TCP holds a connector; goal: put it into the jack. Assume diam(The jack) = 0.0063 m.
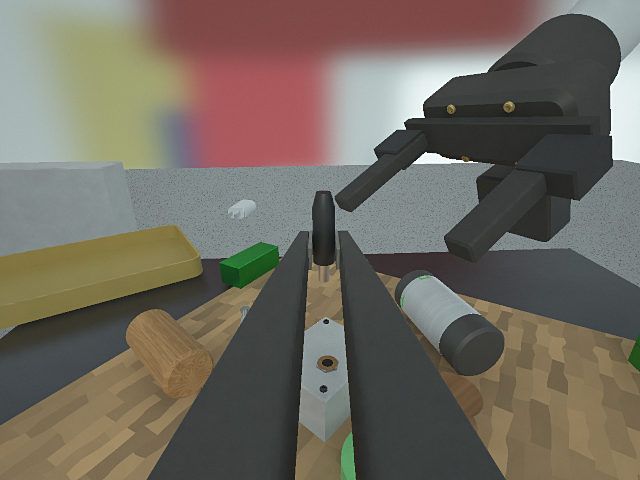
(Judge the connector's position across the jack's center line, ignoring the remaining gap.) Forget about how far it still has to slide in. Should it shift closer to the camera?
No
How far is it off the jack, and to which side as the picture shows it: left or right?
1.6 mm to the left
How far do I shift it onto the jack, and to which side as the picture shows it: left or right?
1.6 mm to the right
